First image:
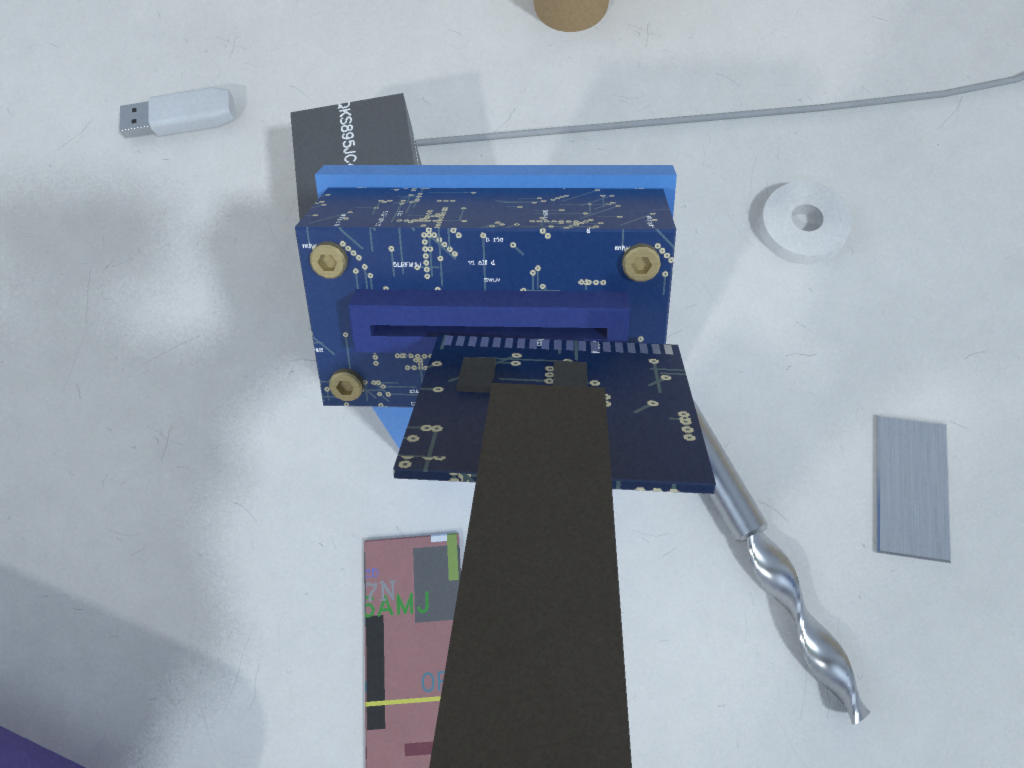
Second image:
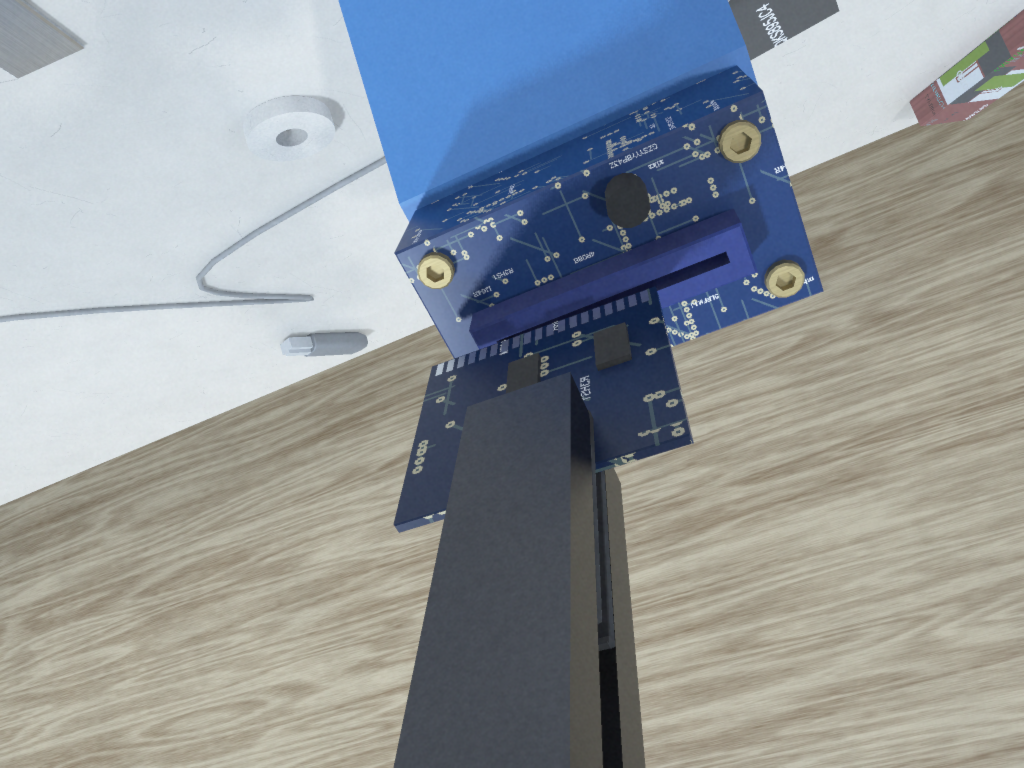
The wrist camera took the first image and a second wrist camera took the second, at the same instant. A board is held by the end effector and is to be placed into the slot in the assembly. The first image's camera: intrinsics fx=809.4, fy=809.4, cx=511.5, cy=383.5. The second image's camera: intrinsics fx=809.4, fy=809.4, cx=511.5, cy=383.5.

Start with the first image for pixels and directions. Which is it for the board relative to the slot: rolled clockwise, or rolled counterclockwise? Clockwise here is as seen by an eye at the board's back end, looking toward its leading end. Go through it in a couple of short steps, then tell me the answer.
Across its leading end, its midline runs from (439, 338) to (676, 348)
Matched to the slot, that would run from (439, 341) to (676, 345)
So it's rolled about 2° clockwise
Answer: Clockwise
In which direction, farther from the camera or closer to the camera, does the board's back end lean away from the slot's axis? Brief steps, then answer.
If it were straight, the board would be seen about 28° from end-on
It's seen about 26° from end-on
Its back end leans 28 - 26 = 2° closer to the camera, so its leading end points farther from the camera
Answer: Closer
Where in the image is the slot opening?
(487, 332)
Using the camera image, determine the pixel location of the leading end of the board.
(557, 343)
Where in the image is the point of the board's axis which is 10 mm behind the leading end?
(556, 371)
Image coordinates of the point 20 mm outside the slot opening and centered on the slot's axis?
(476, 393)
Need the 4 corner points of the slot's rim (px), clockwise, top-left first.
(369, 324), (607, 328), (607, 339), (371, 336)
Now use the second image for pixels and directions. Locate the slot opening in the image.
(608, 303)
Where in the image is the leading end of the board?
(541, 331)
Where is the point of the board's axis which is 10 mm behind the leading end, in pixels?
(540, 362)
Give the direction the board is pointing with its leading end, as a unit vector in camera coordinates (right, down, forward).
[0.05, -0.54, 0.84]
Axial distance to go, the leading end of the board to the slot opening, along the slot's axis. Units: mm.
2.3 mm
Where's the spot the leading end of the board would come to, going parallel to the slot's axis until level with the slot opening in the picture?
(541, 325)
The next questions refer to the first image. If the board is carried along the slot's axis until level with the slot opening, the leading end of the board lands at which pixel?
(557, 337)
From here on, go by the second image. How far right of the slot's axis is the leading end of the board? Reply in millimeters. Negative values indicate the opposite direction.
-11.1
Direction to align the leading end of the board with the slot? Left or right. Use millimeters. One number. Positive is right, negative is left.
+11.1
